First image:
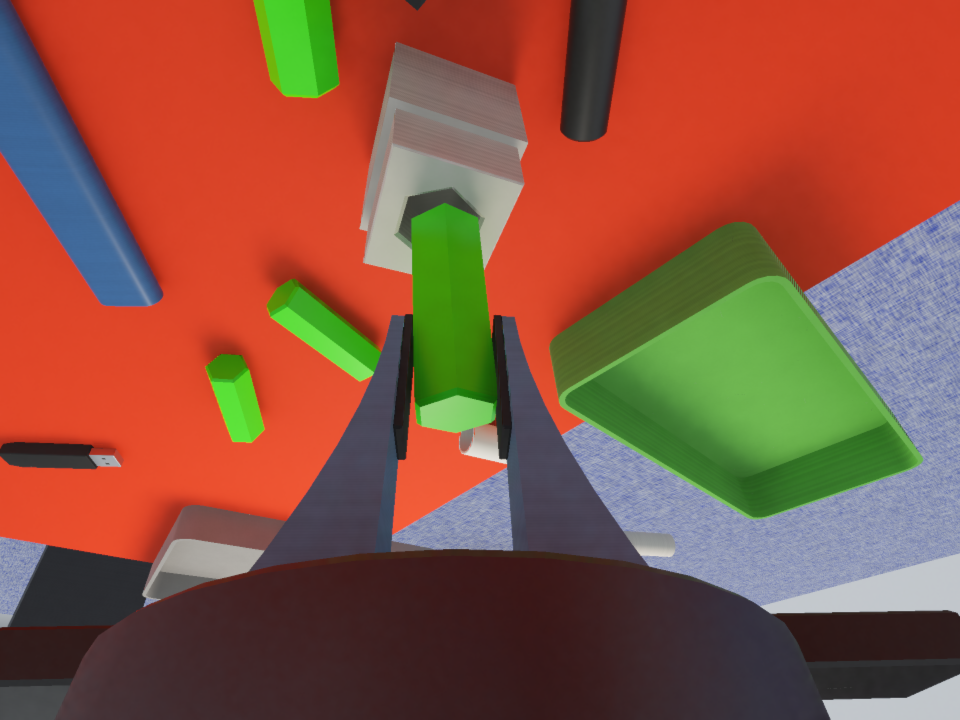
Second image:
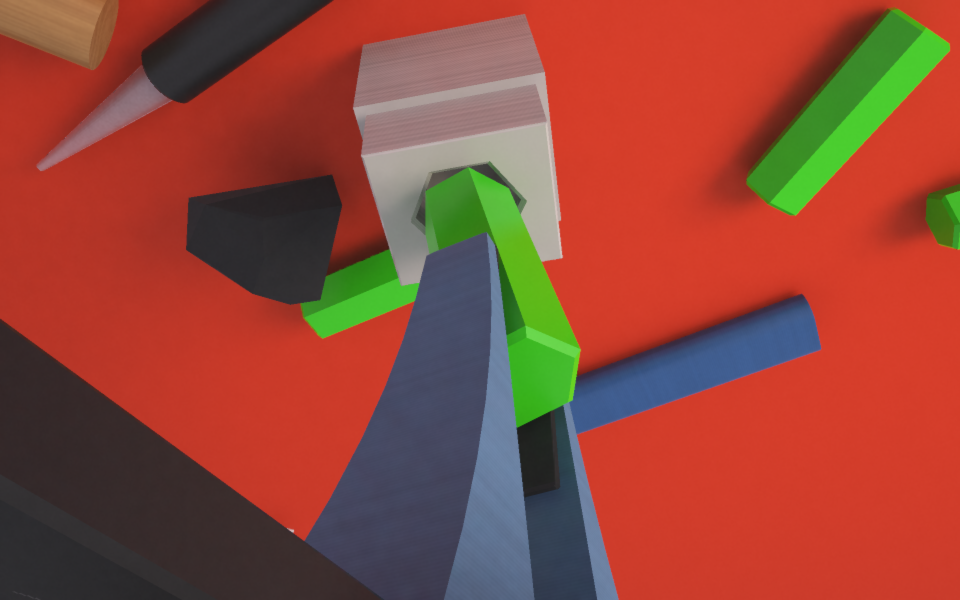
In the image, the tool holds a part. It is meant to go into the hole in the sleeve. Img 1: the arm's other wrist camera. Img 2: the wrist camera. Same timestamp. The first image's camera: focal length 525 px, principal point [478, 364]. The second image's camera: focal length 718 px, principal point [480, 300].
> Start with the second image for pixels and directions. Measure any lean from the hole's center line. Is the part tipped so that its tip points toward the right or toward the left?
Its tip points toward the left.
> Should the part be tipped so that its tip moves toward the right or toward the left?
Its tip should move toward the right.
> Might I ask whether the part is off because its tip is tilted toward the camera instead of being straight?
No
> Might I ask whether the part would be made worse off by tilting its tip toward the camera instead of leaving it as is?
No
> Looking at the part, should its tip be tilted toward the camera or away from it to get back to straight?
toward
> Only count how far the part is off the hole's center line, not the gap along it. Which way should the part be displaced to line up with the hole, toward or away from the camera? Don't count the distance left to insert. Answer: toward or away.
away
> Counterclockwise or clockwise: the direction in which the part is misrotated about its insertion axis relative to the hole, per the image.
counterclockwise
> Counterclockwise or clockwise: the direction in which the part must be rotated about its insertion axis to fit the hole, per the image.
clockwise
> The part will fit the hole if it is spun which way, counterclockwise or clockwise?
clockwise
